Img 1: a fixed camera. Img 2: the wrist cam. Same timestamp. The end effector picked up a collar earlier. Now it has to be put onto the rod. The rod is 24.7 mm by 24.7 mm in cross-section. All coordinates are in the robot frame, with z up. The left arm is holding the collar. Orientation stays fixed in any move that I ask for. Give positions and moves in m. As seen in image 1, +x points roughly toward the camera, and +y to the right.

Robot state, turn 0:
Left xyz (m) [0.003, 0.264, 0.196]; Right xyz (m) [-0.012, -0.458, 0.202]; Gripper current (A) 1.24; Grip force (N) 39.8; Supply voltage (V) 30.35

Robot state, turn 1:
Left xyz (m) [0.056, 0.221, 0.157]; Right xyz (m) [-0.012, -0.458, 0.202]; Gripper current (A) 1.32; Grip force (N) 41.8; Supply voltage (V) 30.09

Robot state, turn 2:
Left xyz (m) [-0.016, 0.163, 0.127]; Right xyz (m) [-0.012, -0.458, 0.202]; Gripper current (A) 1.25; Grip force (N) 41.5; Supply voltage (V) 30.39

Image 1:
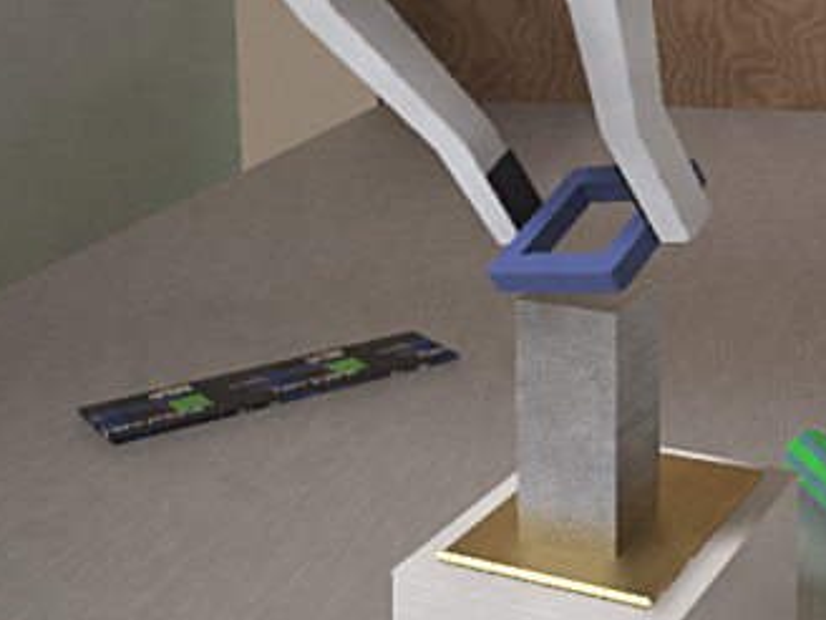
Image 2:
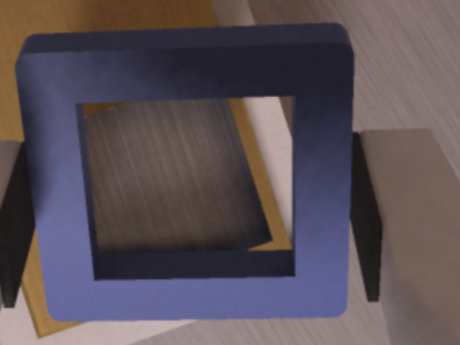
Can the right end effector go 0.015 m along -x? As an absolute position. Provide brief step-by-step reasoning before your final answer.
Now at [-0.012, -0.458, 0.202]
Move by [-0.015, 0.000, 0.000]
x: -0.012 - 0.015 = -0.027
y: -0.458 + 0.000 = -0.458
z: 0.202 + 0.000 = 0.202
=> [-0.027, -0.458, 0.202]
